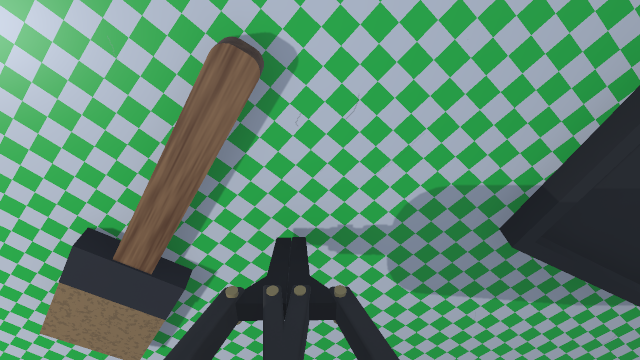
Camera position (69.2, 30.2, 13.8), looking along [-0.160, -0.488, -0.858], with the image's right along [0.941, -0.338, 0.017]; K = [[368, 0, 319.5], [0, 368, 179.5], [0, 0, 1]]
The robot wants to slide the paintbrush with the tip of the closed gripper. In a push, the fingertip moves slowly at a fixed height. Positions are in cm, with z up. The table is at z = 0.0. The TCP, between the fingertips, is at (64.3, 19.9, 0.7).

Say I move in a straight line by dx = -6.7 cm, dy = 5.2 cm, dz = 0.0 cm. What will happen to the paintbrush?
It slides, and turns counterclockwise by about 30° (seen from above).
